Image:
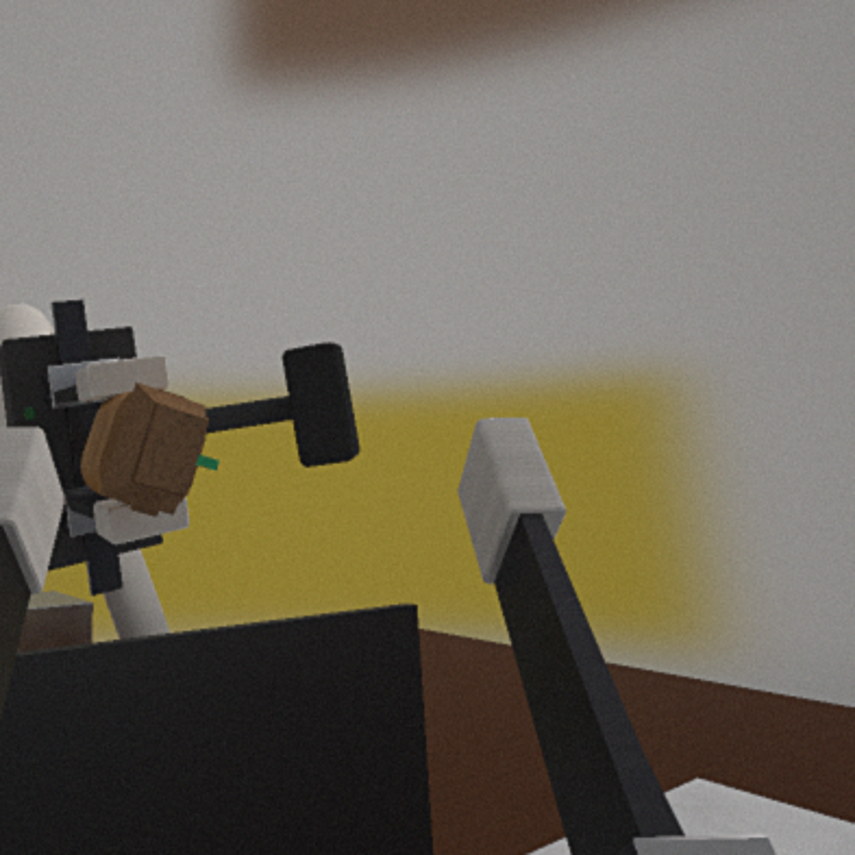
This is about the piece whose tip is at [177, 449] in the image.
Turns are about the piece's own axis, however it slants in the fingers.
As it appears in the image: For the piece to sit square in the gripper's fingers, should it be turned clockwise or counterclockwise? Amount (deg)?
counterclockwise, 26.3°

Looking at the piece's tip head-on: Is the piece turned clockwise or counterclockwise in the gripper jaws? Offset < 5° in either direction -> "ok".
clockwise

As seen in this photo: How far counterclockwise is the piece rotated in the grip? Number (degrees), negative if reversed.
-26.3
